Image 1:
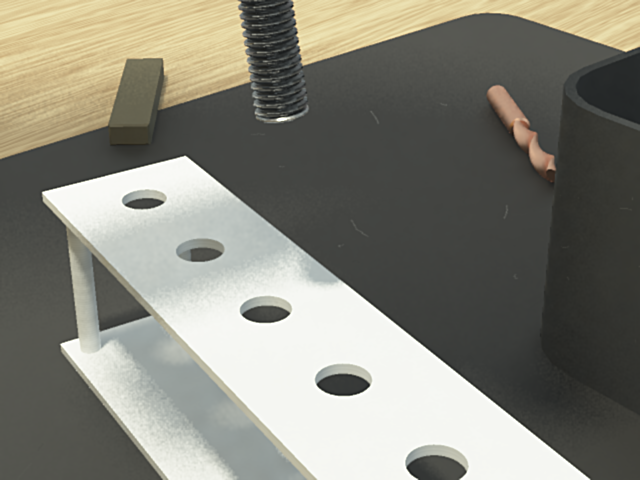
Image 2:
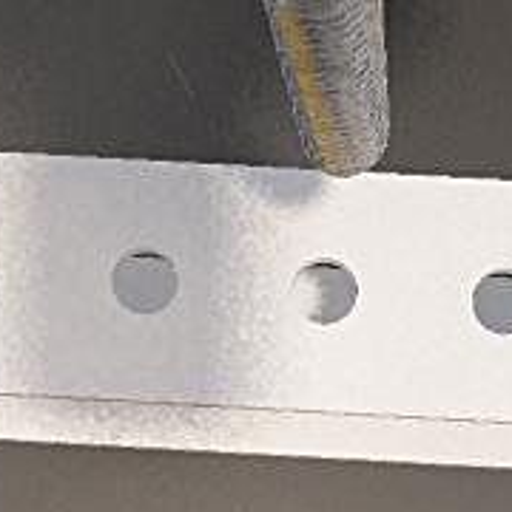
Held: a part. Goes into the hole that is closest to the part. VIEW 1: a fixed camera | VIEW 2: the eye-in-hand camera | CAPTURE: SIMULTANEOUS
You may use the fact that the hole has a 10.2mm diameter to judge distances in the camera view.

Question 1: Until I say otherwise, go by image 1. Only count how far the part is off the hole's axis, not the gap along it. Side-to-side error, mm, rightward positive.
4.0 mm
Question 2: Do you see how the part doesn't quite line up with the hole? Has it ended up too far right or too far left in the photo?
It's ended up too far right.
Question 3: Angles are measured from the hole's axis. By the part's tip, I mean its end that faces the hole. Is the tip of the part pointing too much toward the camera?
Yes
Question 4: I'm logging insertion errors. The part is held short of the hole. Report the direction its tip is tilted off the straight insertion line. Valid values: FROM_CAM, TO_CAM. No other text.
TO_CAM
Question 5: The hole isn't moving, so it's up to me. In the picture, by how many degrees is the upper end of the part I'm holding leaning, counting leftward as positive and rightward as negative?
7°
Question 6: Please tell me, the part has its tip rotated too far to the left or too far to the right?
Too far to the right.
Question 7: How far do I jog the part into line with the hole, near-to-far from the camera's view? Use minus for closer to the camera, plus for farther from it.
-1.9 mm
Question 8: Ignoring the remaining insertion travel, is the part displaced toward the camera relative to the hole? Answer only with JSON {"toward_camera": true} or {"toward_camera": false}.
{"toward_camera": false}
